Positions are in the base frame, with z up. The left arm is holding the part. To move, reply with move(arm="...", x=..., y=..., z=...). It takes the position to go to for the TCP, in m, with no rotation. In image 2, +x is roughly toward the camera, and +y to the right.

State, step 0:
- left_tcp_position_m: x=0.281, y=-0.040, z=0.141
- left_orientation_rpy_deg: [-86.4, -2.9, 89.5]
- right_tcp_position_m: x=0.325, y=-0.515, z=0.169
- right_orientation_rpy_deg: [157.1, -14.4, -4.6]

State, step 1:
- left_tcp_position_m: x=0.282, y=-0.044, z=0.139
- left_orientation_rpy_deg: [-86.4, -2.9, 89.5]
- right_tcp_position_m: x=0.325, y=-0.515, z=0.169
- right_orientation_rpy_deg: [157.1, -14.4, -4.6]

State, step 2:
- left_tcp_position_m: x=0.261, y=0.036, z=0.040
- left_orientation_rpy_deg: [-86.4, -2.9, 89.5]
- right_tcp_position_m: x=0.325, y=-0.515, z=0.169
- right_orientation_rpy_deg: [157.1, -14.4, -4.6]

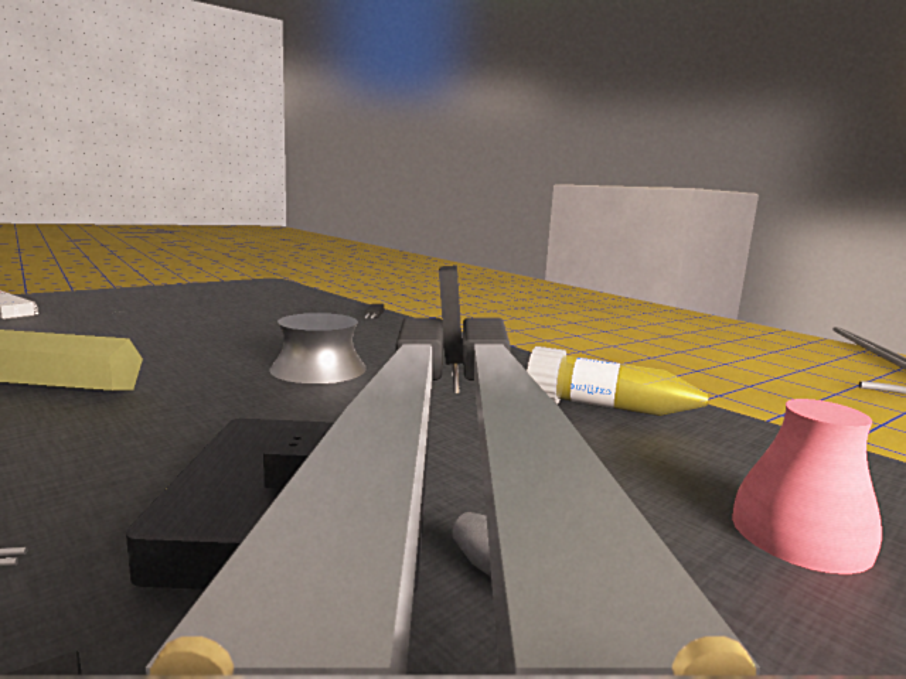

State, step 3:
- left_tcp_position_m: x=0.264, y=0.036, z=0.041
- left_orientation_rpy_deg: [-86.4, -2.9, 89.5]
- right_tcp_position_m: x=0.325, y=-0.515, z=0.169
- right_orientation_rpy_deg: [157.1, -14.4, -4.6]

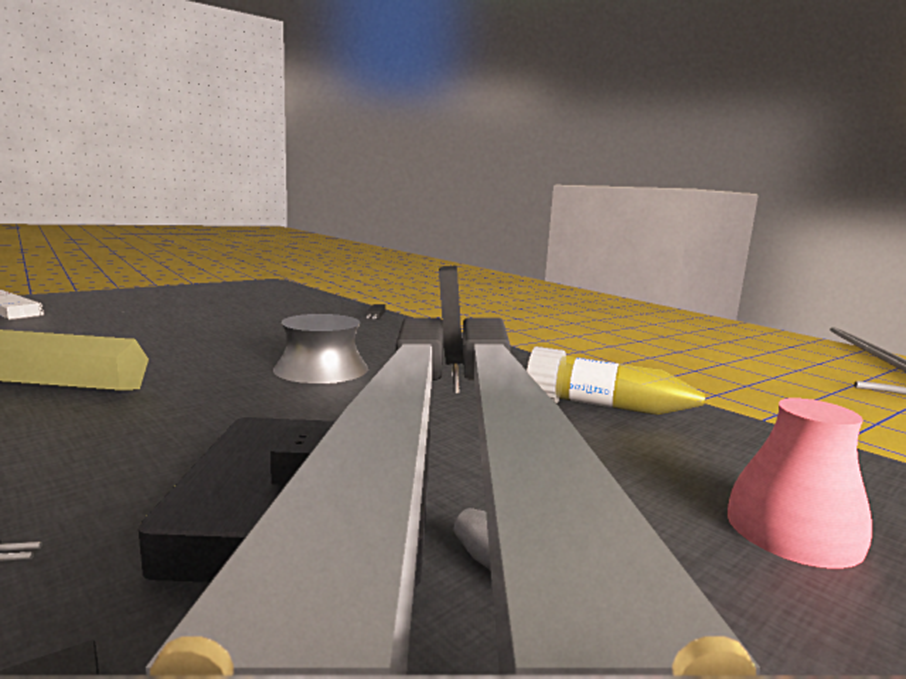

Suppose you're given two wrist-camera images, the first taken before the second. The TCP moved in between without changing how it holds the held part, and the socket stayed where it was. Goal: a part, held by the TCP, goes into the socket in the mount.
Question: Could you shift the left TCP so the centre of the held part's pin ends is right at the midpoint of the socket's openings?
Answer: move(arm="left", x=0.281, y=0.000, z=0.033)
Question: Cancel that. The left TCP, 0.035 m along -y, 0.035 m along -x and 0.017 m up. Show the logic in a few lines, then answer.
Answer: Now at x=0.264, y=0.036, z=0.041
Move by x=-0.035, y=-0.035, z=0.017
x: 0.264 - 0.035 = 0.229
y: 0.036 - 0.035 = 0.001
z: 0.041 + 0.017 = 0.058
=> move(arm="left", x=0.229, y=0.001, z=0.058)
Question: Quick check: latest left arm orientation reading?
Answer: [-86.4, -2.9, 89.5]
